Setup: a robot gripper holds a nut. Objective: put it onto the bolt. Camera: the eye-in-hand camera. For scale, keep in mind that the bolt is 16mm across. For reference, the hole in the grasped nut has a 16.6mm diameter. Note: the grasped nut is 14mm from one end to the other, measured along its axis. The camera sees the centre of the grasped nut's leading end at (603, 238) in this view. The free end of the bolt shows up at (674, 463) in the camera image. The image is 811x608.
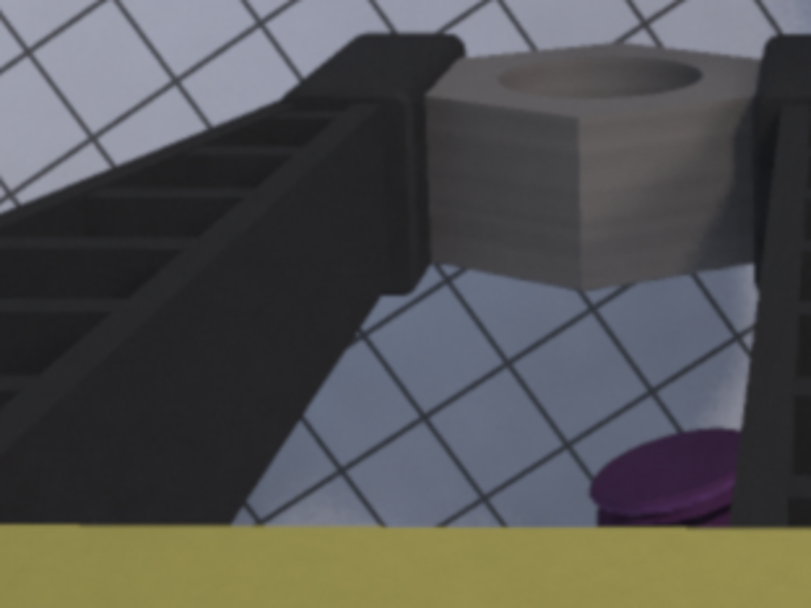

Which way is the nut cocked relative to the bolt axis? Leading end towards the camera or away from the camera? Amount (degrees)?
away, 2°
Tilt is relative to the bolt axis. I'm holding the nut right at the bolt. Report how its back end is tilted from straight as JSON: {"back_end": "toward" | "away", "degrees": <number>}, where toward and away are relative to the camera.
{"back_end": "toward", "degrees": 2}
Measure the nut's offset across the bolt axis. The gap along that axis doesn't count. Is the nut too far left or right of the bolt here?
left
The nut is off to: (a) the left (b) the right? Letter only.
a
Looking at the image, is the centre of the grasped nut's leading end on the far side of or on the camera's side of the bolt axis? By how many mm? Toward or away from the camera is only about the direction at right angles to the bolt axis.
camera's side, 5.3 mm
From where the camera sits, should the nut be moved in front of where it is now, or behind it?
behind
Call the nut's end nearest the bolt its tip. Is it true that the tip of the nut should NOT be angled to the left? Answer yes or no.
yes
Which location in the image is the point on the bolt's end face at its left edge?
(593, 485)
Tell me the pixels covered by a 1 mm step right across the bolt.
11.6
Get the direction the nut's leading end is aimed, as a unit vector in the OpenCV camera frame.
[0.00, 0.98, 0.19]
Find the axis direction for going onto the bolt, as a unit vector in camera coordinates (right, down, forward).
[0.22, 0.96, 0.18]
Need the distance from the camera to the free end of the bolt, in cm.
18.2 cm
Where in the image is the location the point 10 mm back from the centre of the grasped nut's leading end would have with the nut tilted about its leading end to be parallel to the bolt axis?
(574, 122)
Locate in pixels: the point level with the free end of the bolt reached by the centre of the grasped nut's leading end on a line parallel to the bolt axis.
(668, 488)
